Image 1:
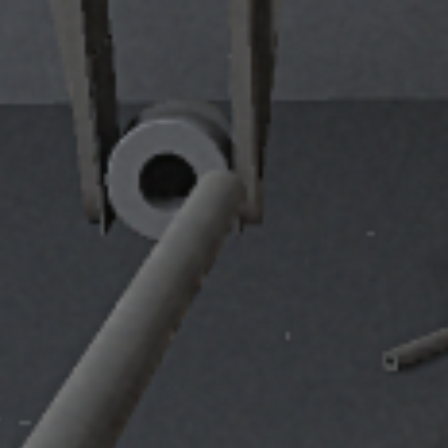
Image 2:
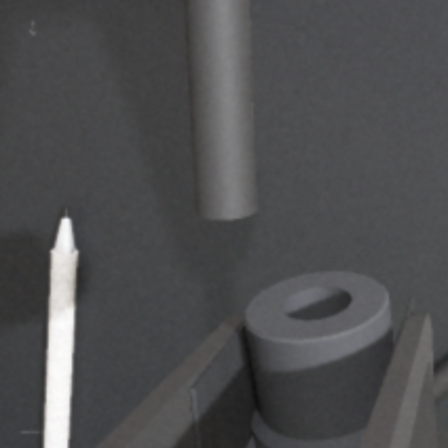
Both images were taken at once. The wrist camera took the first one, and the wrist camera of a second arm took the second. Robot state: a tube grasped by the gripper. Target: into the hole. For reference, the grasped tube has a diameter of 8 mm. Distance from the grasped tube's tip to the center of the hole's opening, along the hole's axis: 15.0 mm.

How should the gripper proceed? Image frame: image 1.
Tilt the tube's rear end 4° right and 7° up in the image, pivoting on its tip. Shift the tube 10.5 mm left. Then push it straight in.
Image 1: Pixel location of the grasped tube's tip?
(222,193)
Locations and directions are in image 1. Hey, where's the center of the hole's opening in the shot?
(168,182)
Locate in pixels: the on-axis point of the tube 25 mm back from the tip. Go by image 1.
(191,244)
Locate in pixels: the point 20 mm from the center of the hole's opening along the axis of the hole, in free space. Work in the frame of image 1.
(150,202)
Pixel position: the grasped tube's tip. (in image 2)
(226,211)
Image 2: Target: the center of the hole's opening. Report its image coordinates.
(317,302)
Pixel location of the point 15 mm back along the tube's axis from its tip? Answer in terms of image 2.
(221,103)
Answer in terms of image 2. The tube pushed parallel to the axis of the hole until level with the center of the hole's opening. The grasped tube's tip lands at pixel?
(243,306)
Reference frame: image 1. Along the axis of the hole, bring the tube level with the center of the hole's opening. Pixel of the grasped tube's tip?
(231,179)
